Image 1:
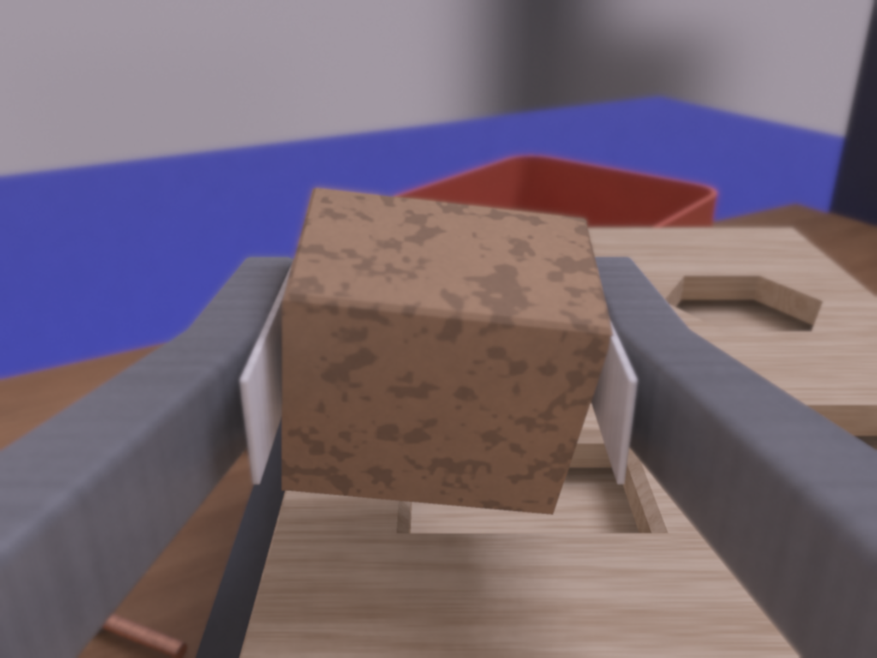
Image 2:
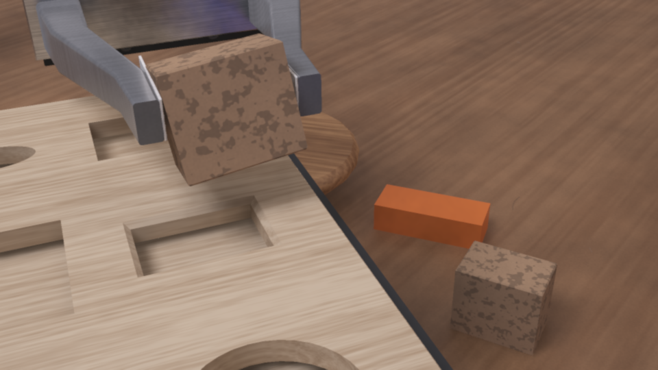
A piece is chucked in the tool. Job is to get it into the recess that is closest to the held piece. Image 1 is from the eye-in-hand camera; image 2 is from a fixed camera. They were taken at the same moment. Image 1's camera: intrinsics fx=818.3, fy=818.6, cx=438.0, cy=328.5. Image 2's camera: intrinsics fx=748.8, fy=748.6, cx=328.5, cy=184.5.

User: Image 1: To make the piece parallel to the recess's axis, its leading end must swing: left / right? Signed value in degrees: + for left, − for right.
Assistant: -8

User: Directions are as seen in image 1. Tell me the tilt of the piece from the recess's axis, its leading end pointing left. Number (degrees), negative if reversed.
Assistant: 8

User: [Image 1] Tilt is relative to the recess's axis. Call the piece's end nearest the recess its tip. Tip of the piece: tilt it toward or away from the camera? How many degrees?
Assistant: Toward, 13°

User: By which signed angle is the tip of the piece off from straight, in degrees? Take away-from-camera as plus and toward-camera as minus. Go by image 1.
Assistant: +13°

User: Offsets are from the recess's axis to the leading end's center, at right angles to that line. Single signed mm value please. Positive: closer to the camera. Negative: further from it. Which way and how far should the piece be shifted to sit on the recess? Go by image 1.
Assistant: -12.8
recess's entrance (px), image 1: [523, 476]
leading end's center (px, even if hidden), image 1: [421, 439]
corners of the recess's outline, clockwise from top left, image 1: [413, 435], [620, 435], [653, 525], [408, 525]
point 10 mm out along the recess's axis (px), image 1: [526, 424]
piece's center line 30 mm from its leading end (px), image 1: [448, 267]
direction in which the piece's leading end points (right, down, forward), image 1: [-0.12, 0.77, 0.63]
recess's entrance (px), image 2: [200, 233]
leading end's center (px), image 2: [240, 158]
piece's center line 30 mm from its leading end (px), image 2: [213, 60]
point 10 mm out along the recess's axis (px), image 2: [196, 203]
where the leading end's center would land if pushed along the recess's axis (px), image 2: [244, 201]
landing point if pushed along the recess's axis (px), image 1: [422, 523]

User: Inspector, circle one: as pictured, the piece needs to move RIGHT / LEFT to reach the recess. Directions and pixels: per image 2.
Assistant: Left

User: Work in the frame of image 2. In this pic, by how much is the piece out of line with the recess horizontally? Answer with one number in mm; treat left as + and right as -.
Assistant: -13.7 mm
